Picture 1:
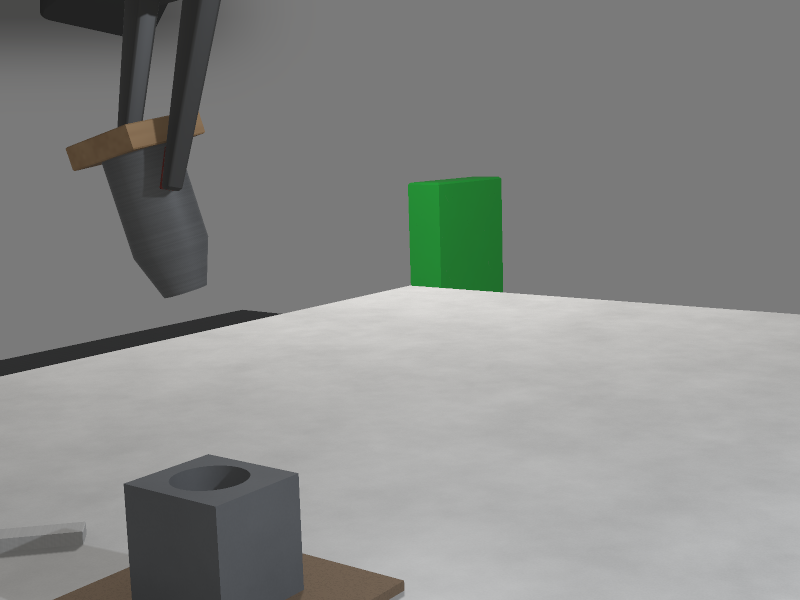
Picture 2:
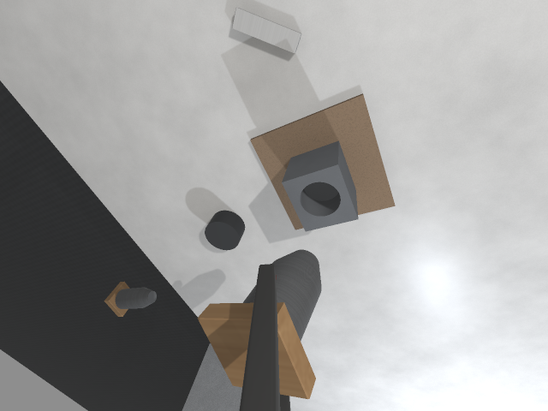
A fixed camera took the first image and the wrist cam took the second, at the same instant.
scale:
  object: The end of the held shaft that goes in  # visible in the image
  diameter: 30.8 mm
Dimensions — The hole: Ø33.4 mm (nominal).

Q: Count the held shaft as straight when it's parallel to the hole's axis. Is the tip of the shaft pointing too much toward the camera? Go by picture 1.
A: Yes

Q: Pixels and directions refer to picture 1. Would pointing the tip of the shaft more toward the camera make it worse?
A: Yes

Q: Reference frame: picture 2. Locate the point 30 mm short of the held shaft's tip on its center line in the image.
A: [286, 295]

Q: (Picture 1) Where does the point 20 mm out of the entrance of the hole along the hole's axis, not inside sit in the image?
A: [207, 430]

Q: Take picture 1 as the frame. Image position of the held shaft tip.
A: [185, 291]

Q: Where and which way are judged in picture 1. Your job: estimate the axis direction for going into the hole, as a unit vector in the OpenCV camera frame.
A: [0.03, 0.99, 0.15]

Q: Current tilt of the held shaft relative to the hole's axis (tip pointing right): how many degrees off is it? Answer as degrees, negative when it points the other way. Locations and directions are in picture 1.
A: 14

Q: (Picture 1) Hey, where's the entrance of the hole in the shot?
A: [209, 477]

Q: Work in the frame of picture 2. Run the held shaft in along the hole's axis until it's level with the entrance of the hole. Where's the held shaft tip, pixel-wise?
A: [315, 195]

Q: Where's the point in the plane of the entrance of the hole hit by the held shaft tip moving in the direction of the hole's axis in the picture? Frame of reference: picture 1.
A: [196, 477]

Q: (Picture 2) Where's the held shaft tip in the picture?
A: [304, 262]

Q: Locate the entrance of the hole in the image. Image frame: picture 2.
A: [319, 199]

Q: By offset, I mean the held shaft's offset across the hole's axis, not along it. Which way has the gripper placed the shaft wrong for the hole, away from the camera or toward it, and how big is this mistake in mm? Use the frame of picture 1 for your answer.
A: Away from the camera, 2.1 mm.

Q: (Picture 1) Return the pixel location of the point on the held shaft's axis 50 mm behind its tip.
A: [146, 171]

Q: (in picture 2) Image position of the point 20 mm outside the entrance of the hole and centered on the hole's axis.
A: [318, 213]
